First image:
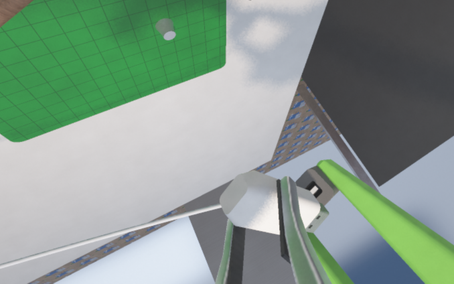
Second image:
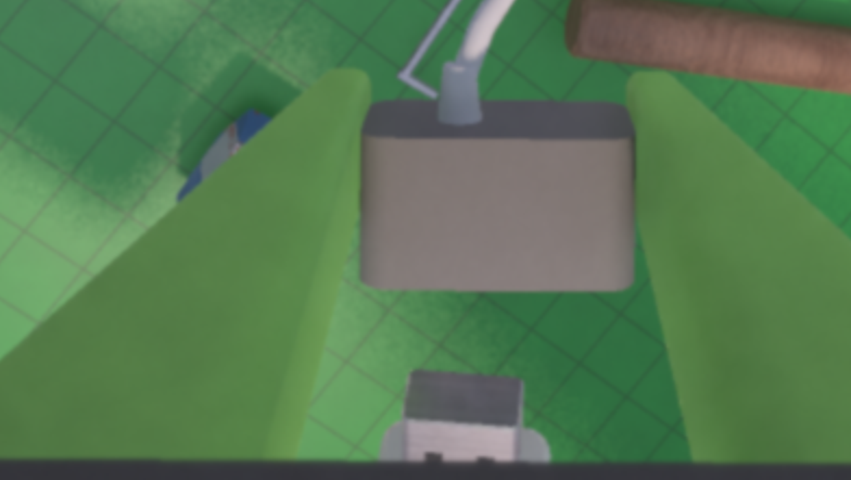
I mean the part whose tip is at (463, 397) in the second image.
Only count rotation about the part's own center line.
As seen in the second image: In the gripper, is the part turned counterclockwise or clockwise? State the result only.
clockwise
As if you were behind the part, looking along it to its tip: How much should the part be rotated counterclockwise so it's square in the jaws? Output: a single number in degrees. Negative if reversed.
-13
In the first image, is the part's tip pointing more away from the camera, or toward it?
away
